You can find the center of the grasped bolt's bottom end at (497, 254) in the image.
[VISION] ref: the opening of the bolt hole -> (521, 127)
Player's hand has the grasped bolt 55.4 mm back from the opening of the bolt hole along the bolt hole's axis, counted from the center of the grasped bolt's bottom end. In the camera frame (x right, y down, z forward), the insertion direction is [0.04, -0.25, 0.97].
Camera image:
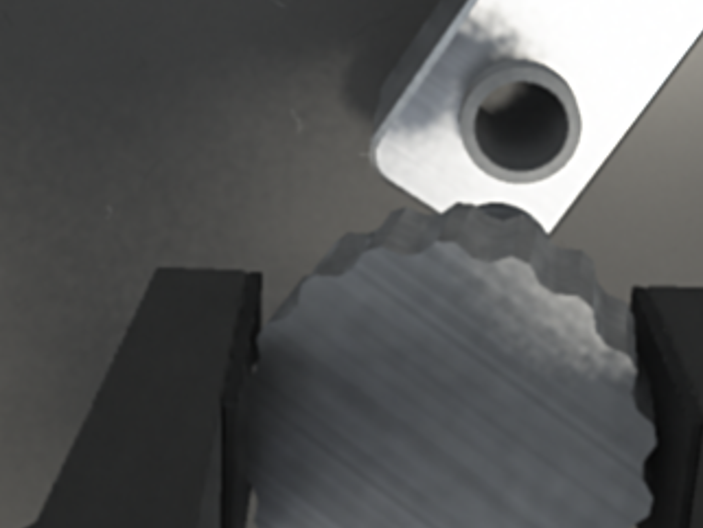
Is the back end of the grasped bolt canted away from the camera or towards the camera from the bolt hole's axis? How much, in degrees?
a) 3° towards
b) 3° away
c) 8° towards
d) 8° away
c
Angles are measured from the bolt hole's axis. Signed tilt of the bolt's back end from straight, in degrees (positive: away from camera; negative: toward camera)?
-8°
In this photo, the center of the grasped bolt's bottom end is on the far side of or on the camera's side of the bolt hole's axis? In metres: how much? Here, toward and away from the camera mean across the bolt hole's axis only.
far side, 0.0003 m
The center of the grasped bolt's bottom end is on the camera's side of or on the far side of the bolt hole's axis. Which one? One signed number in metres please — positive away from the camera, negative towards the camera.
0.0003
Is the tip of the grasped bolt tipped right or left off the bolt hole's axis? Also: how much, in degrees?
right, 6°
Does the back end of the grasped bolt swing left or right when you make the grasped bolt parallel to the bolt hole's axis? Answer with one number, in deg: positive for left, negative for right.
-6
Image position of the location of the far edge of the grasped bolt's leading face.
(505, 304)
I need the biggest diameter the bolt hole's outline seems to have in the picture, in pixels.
95 px
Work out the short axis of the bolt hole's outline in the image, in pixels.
90 px
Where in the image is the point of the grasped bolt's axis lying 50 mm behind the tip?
(455, 393)
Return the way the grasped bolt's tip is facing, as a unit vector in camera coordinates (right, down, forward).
[0.17, -0.13, 0.98]
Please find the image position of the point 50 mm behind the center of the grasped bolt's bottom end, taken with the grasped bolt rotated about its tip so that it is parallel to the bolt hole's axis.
(519, 451)
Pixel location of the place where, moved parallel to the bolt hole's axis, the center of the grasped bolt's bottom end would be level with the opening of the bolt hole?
(484, 134)
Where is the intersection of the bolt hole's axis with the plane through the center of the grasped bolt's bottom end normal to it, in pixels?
(546, 245)
